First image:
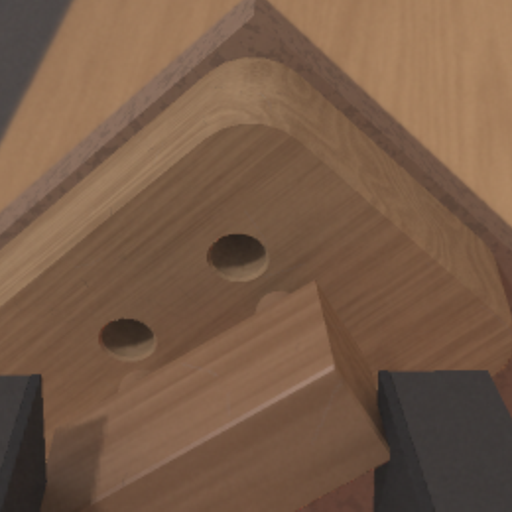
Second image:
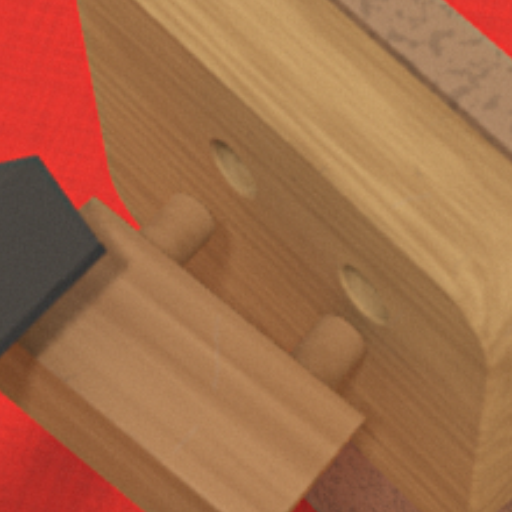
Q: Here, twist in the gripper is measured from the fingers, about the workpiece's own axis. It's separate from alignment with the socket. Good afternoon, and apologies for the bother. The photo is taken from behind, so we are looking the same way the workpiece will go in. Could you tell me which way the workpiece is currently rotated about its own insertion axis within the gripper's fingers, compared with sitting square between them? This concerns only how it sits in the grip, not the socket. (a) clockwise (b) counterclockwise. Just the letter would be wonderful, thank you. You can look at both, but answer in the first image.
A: b
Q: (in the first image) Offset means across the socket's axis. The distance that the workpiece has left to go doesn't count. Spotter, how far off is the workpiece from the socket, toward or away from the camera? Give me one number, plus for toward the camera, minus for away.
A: -6 mm
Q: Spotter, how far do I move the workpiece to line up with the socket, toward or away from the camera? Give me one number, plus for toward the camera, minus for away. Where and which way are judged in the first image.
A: +6 mm
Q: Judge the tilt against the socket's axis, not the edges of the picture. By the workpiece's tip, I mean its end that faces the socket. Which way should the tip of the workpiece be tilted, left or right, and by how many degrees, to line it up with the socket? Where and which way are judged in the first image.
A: Right, 2 degrees
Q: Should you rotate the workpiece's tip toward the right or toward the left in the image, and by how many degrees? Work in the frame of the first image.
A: Toward the right, 2°
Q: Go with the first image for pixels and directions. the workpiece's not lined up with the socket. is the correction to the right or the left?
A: to the left
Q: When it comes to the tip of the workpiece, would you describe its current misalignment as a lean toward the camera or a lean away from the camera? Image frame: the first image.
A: Away
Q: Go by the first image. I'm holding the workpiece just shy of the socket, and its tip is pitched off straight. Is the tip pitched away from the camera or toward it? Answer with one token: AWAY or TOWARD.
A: AWAY
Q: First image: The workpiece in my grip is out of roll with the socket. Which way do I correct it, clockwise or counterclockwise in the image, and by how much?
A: Counterclockwise, by 13°.
